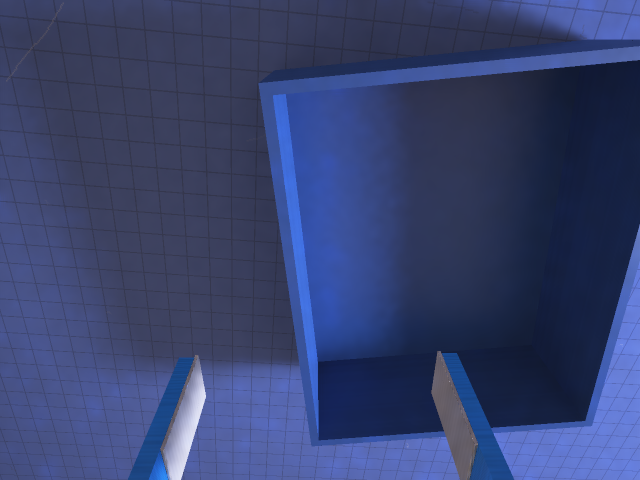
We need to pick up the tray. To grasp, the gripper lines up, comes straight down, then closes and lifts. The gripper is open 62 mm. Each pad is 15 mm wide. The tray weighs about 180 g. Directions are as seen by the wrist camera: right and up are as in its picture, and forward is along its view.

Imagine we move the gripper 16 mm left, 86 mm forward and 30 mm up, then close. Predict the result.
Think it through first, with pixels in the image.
Open fingertips: (220, 253) and (350, 251)
Their height above the table: 22 mm
Way in: clear.
The fingers overlap it by 36 mm from their tips.
Width at the pads: 4 mm
Once gripped, the pads press on it head-on.
Weight: about 180 g
Center of mass: (436, 248), 67 mm horizontally from the middle of where it's gripped
The pads can hold that.
Answer: It's held firmly, and lifts cleanly.

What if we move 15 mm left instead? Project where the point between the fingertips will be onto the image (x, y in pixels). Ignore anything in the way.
(262, 374)

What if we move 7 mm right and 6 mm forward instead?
(344, 366)

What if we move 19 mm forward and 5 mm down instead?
(318, 369)

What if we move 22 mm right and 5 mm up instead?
(400, 355)
